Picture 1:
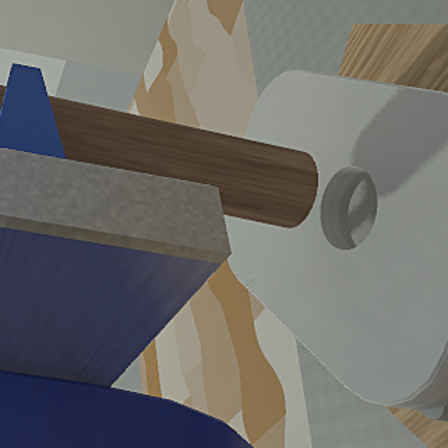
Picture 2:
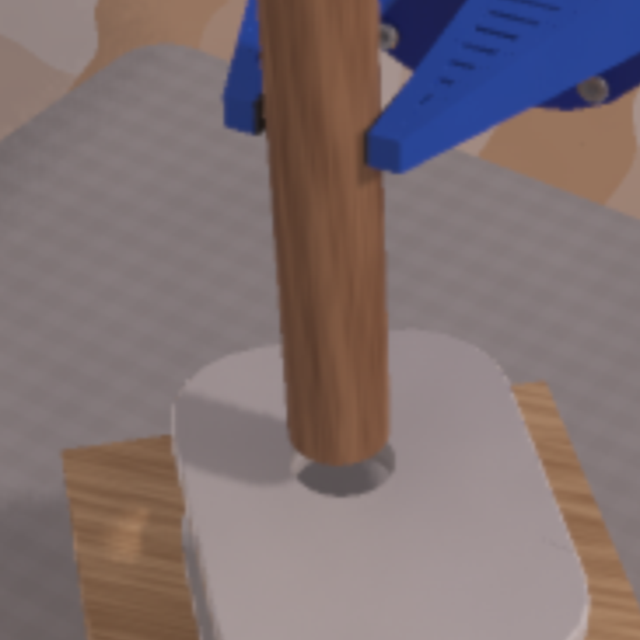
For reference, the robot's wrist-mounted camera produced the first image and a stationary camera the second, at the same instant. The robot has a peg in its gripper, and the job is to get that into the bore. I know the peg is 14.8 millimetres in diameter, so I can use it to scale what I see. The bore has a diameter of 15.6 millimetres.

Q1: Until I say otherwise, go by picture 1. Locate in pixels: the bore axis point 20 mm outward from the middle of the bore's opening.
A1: [244, 189]

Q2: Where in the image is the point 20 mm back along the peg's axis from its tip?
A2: [192, 167]

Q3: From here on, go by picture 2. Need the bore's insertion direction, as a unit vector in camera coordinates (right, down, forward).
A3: [-0.01, 0.73, 0.68]

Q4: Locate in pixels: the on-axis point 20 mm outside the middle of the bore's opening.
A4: [340, 356]

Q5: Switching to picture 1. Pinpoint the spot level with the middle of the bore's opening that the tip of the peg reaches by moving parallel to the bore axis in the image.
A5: [338, 197]

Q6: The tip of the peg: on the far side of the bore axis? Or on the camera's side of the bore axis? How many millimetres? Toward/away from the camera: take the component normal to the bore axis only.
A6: 2.8 mm to the far side

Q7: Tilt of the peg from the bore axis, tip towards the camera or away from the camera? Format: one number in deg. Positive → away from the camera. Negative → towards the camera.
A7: -1

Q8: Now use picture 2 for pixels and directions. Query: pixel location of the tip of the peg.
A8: [339, 429]

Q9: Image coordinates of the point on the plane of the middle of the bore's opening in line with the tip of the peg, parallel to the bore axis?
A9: [340, 475]

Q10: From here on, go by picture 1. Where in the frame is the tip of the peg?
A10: [294, 189]

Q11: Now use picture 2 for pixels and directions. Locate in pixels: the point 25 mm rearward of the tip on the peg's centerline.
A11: [332, 297]

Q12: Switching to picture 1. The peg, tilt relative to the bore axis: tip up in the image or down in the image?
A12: down

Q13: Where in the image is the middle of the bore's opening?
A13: [346, 207]

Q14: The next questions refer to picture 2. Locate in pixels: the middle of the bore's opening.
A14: [342, 460]

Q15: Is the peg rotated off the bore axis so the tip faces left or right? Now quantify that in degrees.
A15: 1° right
